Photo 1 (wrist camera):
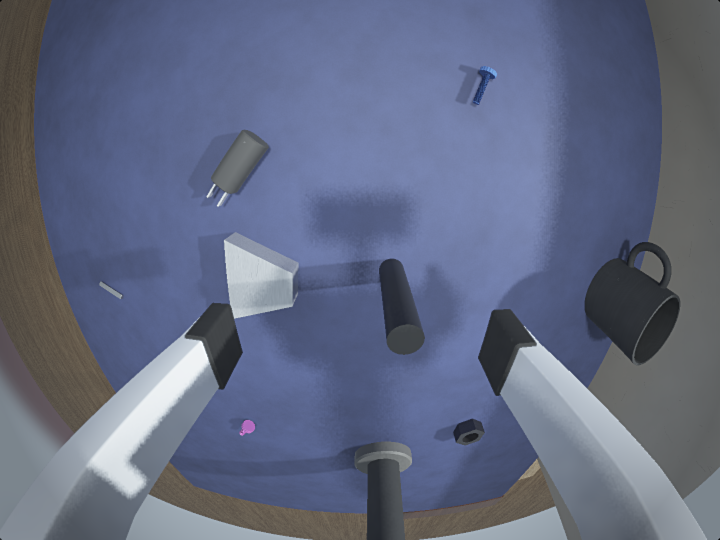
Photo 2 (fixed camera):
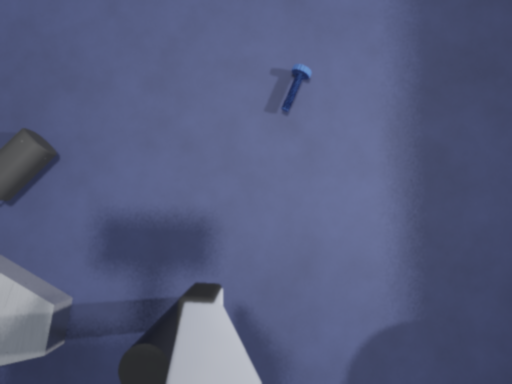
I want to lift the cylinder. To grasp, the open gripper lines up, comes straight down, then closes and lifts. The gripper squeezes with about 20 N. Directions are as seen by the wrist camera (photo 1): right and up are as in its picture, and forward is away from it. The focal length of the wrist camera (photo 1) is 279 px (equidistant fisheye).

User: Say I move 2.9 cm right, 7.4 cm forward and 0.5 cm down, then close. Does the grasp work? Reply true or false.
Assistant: true
